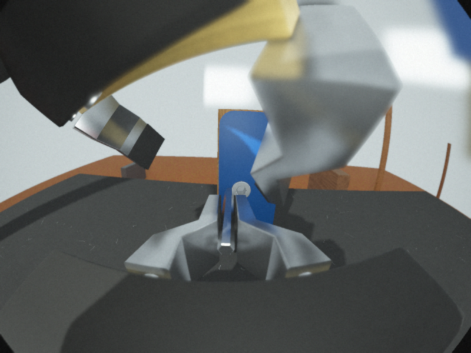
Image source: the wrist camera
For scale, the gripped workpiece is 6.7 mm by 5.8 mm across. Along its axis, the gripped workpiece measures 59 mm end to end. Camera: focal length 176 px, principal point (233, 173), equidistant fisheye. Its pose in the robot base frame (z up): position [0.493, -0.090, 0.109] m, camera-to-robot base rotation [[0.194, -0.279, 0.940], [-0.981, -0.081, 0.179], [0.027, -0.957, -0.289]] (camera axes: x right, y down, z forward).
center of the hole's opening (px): (241, 190)
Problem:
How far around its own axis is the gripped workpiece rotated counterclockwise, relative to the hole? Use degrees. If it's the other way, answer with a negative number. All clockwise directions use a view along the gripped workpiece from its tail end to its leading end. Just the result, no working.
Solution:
1
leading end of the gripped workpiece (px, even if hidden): (229, 191)
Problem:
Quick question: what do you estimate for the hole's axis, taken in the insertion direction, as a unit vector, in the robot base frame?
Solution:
[0.98, 0.21, 0.00]
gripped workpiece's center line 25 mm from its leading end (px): (228, 208)
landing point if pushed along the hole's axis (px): (229, 190)
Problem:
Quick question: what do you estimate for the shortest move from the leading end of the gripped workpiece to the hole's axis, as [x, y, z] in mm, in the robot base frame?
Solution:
[1.7, -7.8, 0.0]
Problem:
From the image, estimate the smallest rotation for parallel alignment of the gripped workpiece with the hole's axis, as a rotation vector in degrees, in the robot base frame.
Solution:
[0, 0, 1]
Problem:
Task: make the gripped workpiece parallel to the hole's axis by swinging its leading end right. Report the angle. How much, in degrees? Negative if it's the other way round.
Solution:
-1
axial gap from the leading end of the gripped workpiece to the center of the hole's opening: 1.3 mm
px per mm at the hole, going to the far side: 1.3
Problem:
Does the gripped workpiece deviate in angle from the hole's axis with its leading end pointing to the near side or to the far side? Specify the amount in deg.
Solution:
0 degrees
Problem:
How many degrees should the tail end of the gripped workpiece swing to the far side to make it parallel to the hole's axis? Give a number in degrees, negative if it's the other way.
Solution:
0
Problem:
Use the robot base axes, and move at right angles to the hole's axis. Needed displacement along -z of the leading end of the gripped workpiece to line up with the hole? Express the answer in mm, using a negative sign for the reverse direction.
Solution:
0.0
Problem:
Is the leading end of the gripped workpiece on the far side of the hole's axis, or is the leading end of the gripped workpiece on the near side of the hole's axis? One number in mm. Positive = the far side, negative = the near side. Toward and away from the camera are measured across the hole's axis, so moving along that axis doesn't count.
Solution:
-0.8
